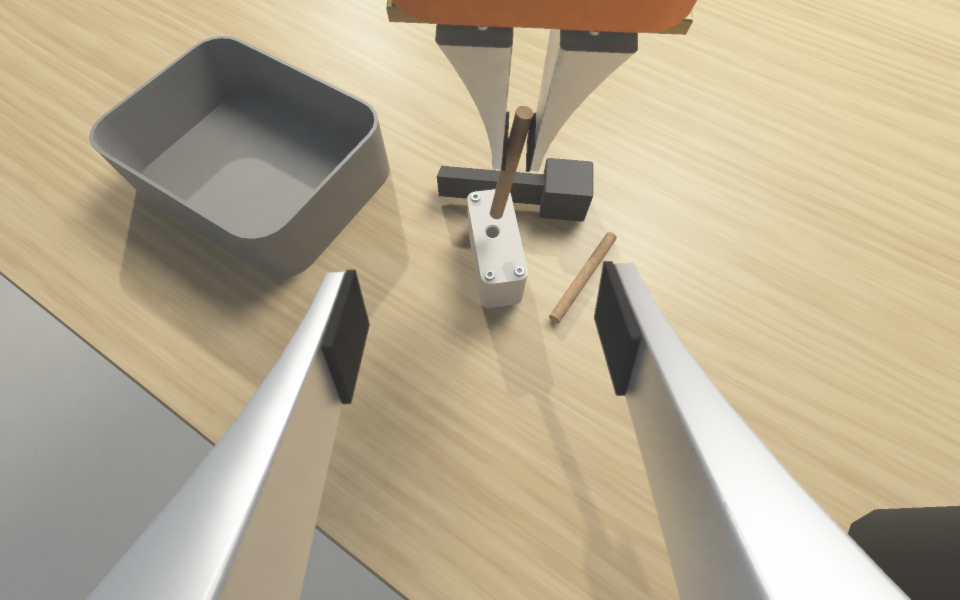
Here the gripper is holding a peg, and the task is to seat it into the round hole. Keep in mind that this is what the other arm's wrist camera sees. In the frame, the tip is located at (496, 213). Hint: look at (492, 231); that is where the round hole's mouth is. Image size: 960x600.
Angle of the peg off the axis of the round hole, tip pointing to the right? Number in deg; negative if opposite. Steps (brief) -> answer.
Tip at (496, 213)
50 mm back along its center line: (512, 156)
If it were straight, that would be at (500, 156)
The difference has a component of 11.9 px to the right
At about 1.94 px/mm, that's 11.9 / 1.94 = 6.1 mm
Its upper end leans asin(6.1 / 50) = 7° that way, so its tip points to the left
=> -7
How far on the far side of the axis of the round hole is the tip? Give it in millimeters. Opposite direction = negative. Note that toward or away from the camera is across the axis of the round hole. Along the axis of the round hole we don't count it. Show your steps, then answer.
Tip at (496, 213), round hole at (492, 231)
Gap along the axis ≈ 17.0 mm
Pushed straight in, it lands at (495, 229)
Its miss has a component of 2.5 px further from the camera
Scale that way ≈ 1.31 px/mm
Offset = 2.5 / 1.31 = 1.9 mm
=> 1.9
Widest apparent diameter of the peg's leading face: 14 px
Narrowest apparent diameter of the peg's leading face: 11 px
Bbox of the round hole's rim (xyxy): [485, 226, 499, 237]
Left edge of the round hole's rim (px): (485, 231)
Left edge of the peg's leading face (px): (489, 212)
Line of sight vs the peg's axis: 37°
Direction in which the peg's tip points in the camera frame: [-0.13, 0.42, 0.90]
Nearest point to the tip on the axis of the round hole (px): (493, 216)
